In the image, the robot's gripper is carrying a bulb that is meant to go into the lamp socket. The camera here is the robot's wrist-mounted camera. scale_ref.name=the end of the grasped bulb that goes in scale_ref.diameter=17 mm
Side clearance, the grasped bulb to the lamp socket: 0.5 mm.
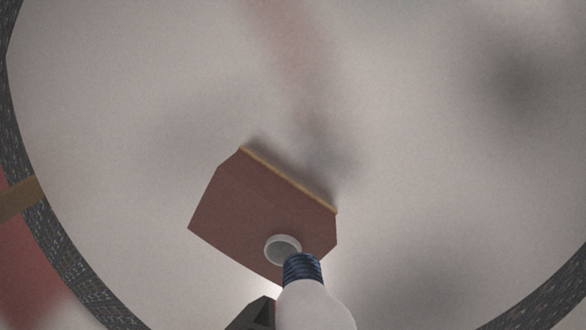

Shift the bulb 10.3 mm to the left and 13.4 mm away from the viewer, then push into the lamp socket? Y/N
No. Swing the bulb's back end 9° to the left and 4° away from the viewer, pivoting on its leading end. Then make that move, and push it straight in.

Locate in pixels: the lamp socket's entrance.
(282, 253)

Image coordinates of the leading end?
(301, 265)

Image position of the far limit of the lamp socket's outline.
(280, 264)

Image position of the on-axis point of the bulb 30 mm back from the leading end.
(306, 320)

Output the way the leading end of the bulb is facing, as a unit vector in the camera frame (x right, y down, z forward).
[-0.04, -0.29, 0.96]

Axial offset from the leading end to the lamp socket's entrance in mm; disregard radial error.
19.8 mm

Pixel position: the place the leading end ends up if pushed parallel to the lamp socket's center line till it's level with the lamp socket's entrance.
(305, 238)
